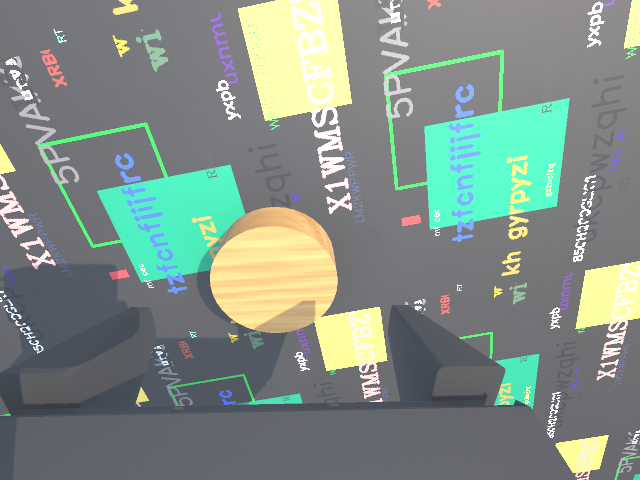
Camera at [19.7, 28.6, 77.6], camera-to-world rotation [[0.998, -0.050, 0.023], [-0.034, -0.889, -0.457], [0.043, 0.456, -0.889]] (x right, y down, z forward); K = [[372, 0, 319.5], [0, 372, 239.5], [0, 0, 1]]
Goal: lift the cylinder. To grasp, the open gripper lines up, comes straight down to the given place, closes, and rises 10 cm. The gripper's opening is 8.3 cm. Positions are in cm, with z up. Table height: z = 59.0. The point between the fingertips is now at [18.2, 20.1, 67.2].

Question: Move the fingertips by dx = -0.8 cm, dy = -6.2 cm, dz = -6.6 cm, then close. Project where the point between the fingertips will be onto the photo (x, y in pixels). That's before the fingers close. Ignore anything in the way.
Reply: [276, 331]

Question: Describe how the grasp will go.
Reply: It slips out as the fingers close.

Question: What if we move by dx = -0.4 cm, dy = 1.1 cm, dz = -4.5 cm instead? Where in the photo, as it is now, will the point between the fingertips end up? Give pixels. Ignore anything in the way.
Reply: [270, 235]

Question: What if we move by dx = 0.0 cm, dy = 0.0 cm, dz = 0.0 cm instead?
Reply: [273, 319]

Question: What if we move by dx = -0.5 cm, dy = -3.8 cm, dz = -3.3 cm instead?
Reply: [274, 337]

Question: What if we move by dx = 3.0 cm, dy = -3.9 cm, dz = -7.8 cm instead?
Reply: [339, 284]

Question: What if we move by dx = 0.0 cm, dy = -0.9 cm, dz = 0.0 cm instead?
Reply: [275, 340]

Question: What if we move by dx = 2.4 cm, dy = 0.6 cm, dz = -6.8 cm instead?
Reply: [328, 221]

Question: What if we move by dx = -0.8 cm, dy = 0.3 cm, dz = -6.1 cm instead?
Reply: [265, 236]

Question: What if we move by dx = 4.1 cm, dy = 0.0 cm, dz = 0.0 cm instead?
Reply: [387, 314]
